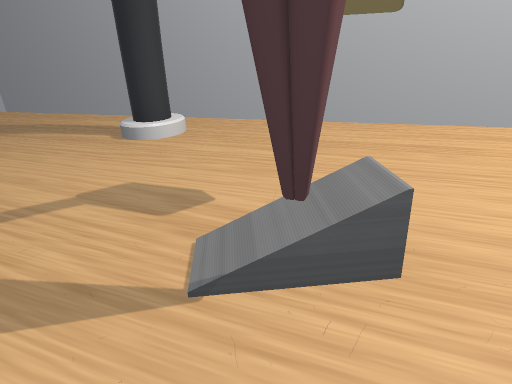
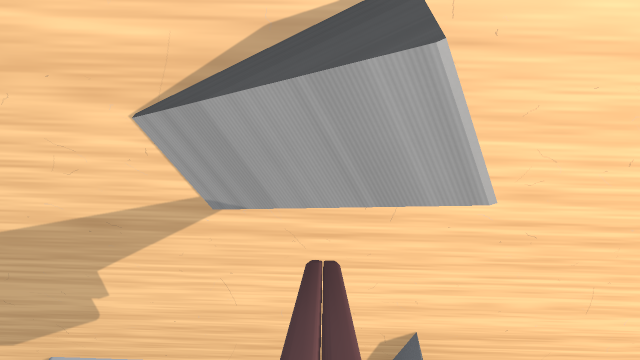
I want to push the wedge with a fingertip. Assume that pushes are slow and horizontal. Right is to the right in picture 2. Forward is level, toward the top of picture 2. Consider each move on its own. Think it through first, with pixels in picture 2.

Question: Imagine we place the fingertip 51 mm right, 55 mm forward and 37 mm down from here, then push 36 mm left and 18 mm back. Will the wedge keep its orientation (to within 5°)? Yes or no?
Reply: Center of mass: (332, 120)
Path: (509, 35) to (374, 92)
The line of the push goes through the center of mass.
That leaves almost no lever to turn it.
Answer: Yes

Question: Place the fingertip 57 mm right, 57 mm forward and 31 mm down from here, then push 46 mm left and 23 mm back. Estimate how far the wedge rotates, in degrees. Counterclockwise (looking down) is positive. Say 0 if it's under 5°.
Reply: Center of mass: (332, 120)
Path: (542, 33) to (363, 107)
The line of the push goes through the center of mass.
That leaves almost no lever to turn it.
Answer: 0
